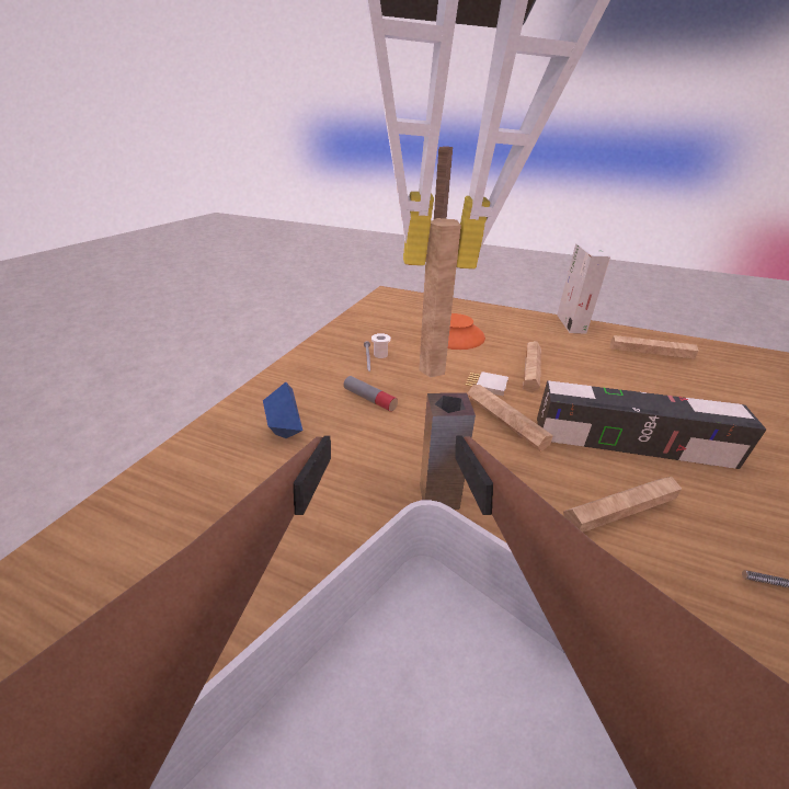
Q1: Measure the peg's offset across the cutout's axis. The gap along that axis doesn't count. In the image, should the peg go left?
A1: No
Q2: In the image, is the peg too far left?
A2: Yes
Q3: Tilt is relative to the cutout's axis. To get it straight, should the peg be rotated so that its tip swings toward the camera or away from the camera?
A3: Toward the camera
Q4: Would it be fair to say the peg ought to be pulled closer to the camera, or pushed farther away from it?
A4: pulled
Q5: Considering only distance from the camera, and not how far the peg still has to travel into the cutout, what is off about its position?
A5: It is too far from the camera
